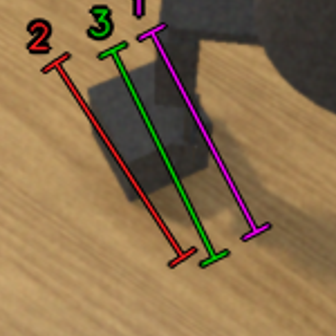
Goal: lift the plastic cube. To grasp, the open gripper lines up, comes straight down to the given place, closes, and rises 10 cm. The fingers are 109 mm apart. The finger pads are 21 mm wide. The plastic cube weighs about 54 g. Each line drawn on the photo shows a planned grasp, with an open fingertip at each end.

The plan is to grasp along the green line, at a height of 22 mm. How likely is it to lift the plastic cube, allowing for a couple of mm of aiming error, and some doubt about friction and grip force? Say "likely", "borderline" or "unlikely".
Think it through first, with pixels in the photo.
Open fingertips: (112, 50) and (214, 258)
Way in: clear.
The fingers overlap it by 18 mm from their tips.
Width at the pads: 39 mm
Once gripped, the pads press on it head-on.
Weight: about 54 g
Center of mass: (149, 129), 1 mm horizontally from the middle of where it's gripped
The pads can hold that.
Answer: likely
